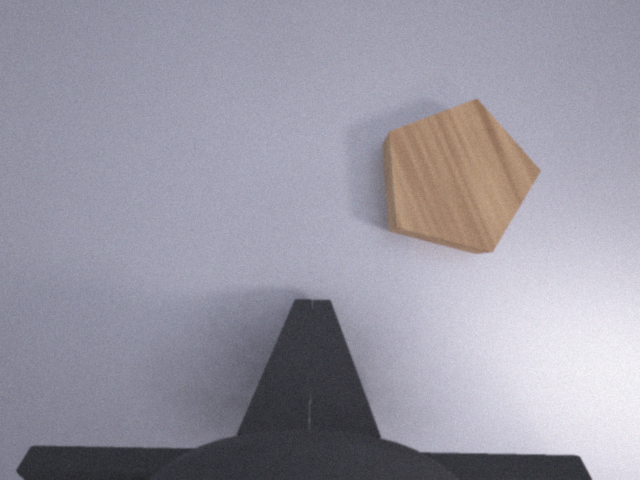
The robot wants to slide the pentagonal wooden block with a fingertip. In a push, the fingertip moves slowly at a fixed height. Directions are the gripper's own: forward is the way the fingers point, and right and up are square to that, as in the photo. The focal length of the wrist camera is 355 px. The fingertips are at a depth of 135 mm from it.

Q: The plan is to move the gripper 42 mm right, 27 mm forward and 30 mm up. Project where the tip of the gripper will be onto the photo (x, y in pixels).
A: (423, 204)

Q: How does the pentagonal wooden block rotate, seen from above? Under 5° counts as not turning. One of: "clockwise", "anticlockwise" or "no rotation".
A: no rotation
